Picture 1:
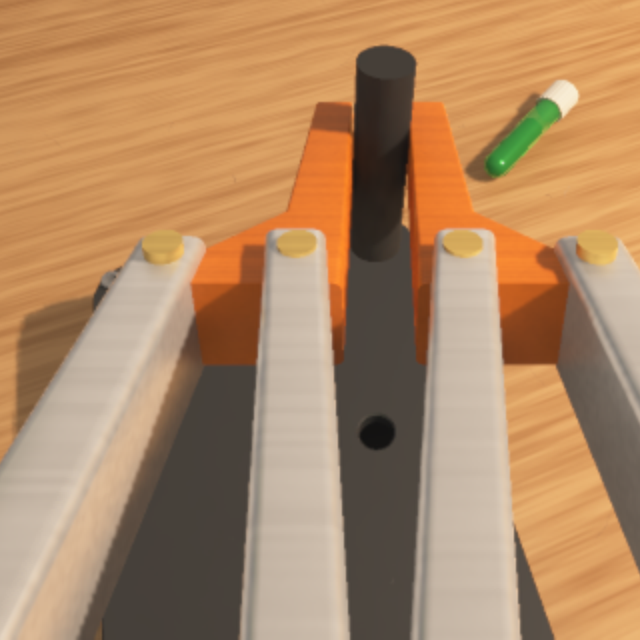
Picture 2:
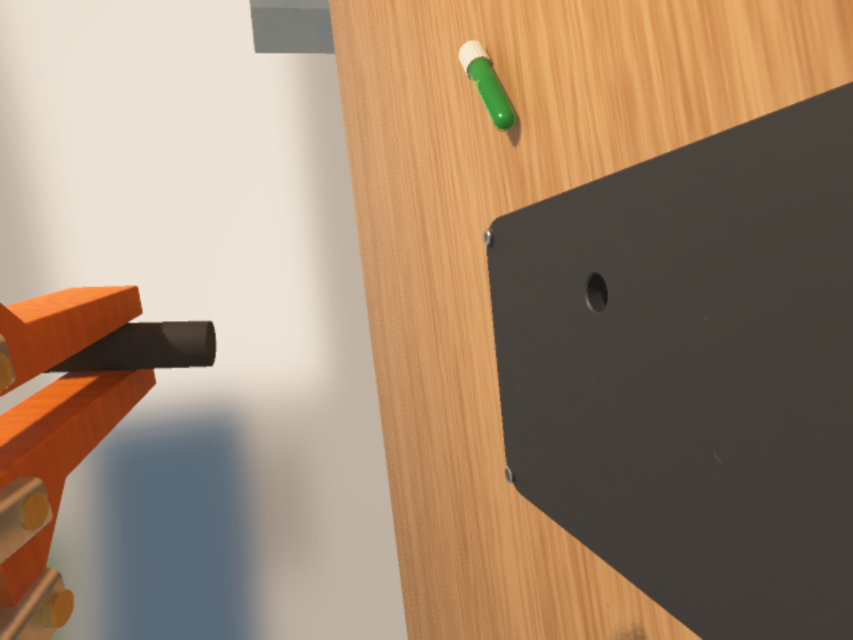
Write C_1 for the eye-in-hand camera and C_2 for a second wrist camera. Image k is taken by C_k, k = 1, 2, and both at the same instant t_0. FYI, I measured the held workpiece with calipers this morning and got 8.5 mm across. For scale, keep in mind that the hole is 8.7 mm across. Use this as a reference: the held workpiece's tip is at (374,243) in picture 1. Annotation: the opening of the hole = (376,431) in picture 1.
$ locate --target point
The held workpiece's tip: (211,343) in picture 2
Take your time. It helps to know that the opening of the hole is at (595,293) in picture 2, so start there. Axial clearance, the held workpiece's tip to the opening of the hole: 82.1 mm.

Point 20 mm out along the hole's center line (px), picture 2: (514,302)
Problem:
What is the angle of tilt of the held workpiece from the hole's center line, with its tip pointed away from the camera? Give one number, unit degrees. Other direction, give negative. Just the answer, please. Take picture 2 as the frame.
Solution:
-6
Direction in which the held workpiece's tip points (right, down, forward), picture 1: [-0.05, 0.76, 0.64]
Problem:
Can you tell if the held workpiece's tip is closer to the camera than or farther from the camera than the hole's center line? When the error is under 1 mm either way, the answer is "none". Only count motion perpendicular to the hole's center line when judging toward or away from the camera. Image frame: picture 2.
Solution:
Closer
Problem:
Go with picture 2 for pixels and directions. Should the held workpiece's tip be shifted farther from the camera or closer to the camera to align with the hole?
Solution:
Farther
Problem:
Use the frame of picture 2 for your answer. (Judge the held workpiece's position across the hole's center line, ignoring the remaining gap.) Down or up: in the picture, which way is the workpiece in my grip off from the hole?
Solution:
down
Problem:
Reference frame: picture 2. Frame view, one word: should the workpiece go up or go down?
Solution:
up
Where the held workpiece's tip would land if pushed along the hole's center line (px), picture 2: (607,298)
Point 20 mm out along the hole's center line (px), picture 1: (376,392)
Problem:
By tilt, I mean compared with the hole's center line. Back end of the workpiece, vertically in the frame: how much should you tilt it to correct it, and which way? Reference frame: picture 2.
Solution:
5°, down
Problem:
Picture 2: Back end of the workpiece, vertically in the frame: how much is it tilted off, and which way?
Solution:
5°, up
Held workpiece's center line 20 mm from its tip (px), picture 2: (93,347)
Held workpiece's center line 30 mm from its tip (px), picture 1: (384,97)
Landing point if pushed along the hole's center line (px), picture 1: (376,451)
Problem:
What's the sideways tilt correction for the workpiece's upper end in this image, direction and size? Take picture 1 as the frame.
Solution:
Left, 3°
